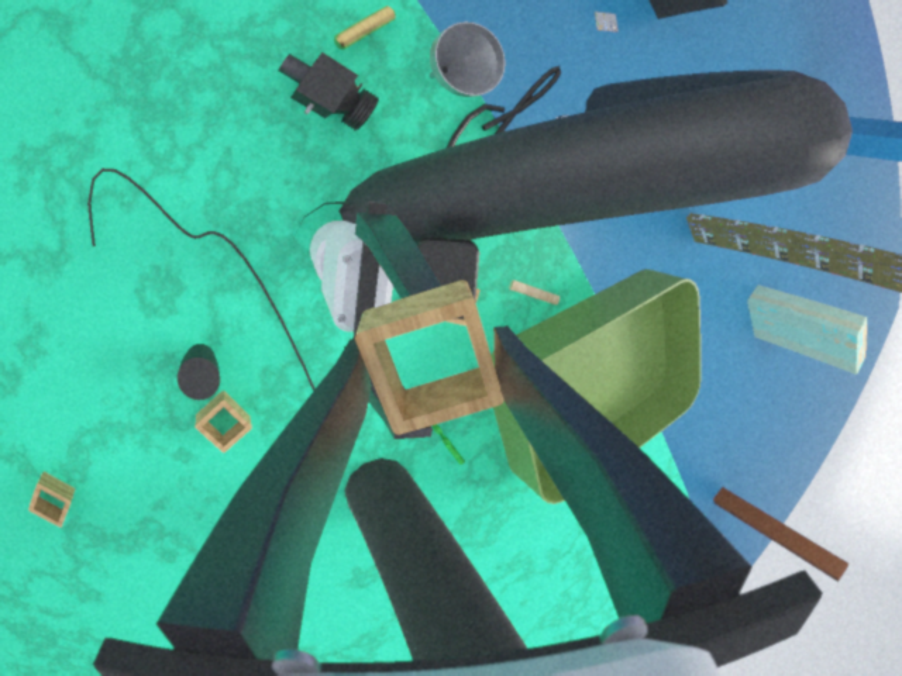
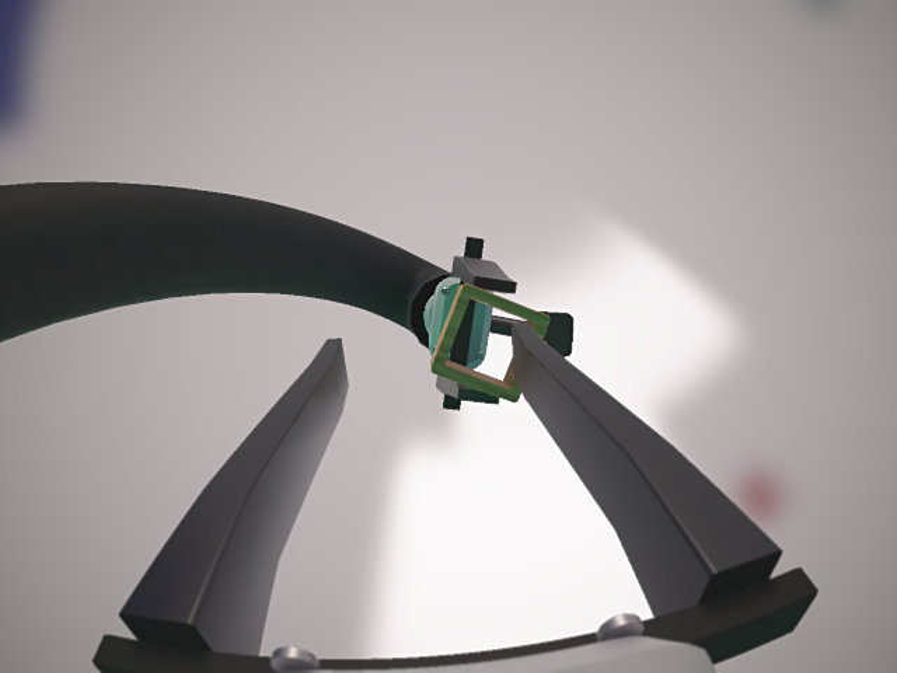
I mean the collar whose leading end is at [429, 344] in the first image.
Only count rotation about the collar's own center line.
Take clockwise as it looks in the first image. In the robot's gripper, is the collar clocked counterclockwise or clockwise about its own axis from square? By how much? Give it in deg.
Counterclockwise, 13°
